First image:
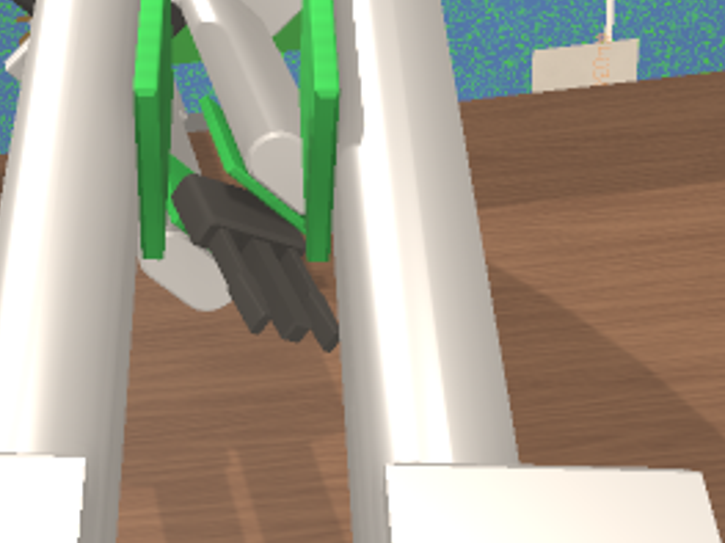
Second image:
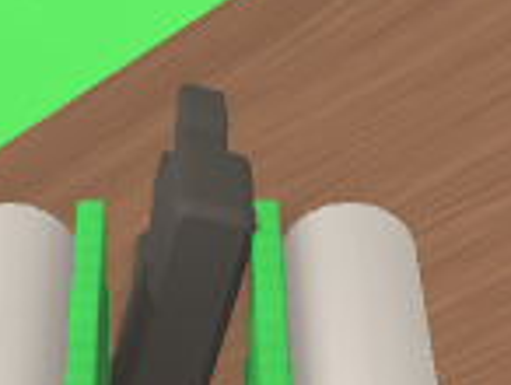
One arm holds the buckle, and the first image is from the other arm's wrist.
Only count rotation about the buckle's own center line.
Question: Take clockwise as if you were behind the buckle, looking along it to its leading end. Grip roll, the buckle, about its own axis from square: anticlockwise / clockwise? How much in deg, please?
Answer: 15 deg clockwise

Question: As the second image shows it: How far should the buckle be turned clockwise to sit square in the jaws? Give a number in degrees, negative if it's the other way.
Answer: -15
